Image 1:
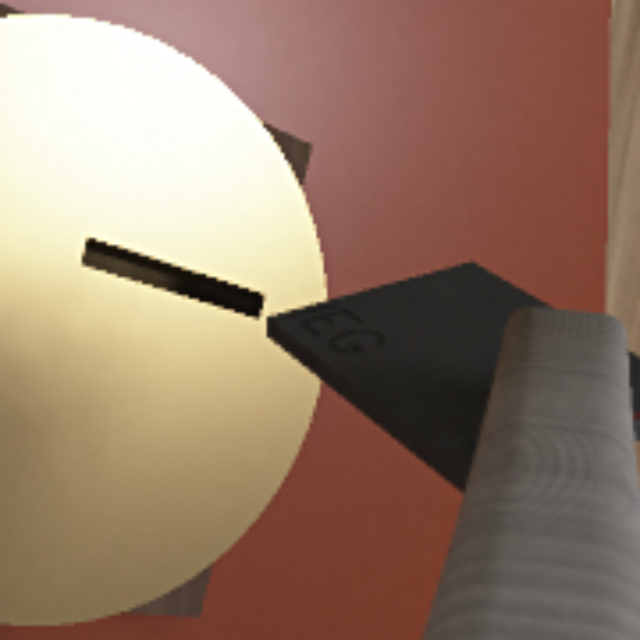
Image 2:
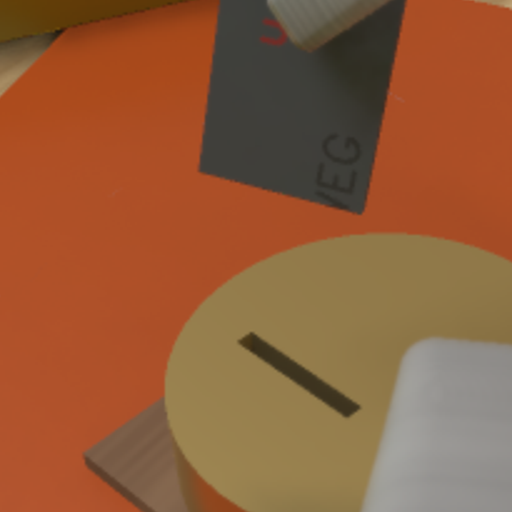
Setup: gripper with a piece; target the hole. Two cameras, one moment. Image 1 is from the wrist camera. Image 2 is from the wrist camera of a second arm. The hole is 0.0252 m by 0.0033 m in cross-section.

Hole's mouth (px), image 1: [178, 280]
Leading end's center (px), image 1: [373, 296]
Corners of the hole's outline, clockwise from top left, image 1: [87, 236], [265, 294], [259, 319], [80, 264]
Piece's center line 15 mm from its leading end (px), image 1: [467, 359]
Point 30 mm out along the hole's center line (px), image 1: [333, 295]
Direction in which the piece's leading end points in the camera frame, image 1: [-0.59, -0.45, 0.67]
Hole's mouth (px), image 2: [297, 373]
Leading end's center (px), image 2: [281, 191]
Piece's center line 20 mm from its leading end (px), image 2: [303, 50]
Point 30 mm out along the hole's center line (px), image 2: [286, 224]
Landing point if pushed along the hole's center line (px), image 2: [294, 374]
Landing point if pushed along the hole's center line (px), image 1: [181, 278]
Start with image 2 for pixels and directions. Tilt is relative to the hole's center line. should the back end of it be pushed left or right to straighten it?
left
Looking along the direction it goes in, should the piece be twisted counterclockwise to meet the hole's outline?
No.
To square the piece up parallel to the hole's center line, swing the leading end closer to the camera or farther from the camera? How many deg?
Farther, 14 degrees
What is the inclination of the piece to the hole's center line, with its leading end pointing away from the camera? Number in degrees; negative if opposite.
-14
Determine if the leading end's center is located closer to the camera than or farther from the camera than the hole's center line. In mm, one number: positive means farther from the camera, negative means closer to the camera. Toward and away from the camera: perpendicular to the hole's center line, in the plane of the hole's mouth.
0
